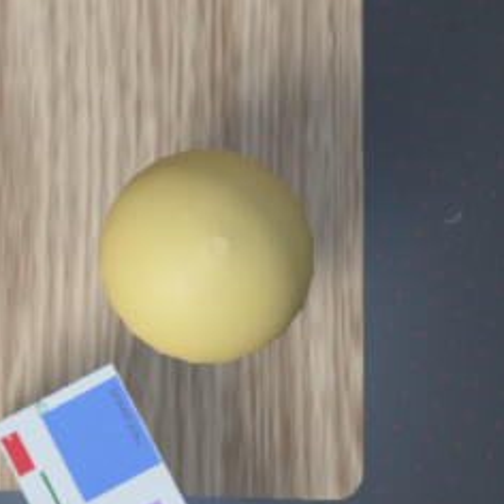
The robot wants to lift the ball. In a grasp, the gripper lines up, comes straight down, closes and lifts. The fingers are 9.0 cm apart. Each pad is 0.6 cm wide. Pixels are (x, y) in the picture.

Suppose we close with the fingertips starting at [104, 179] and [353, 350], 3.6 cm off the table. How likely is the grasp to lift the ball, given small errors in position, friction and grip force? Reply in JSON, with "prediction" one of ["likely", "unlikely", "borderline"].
{"prediction": "likely"}
